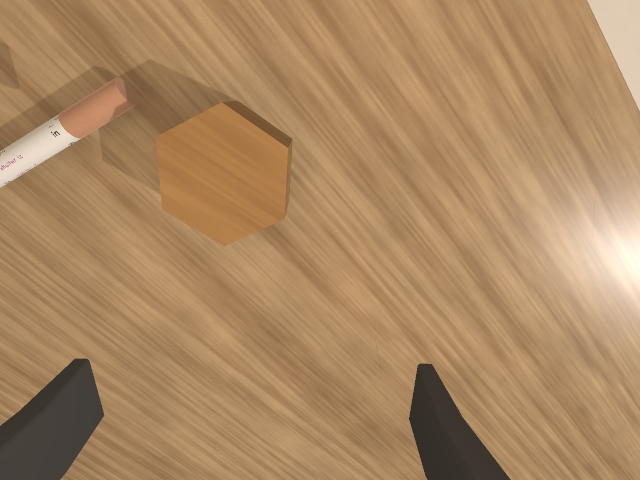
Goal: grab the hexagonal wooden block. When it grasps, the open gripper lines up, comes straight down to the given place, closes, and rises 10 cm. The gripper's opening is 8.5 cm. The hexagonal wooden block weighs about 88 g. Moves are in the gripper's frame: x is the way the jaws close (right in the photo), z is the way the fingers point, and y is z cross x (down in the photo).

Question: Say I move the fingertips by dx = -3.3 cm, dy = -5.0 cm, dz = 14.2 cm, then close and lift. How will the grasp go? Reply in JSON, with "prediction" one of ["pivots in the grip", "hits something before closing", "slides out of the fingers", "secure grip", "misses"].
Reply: {"prediction": "secure grip"}

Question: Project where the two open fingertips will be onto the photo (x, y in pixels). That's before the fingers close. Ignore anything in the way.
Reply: (159, 134) and (306, 138)

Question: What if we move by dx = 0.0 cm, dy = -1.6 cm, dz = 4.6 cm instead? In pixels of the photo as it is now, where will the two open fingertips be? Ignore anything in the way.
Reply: (157, 260) and (388, 264)

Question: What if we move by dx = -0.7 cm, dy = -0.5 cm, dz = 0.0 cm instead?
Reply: (65, 373) and (388, 378)

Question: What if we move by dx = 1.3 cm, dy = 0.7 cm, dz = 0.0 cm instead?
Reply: (149, 407) and (455, 411)

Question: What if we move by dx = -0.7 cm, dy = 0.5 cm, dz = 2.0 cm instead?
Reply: (114, 352) and (375, 356)

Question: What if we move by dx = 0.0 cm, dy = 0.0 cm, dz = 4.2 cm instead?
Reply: (159, 303) and (386, 307)

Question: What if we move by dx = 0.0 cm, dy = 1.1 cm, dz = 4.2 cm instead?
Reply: (164, 328) and (383, 332)

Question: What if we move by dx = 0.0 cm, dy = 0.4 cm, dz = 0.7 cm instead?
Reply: (114, 379) and (405, 383)
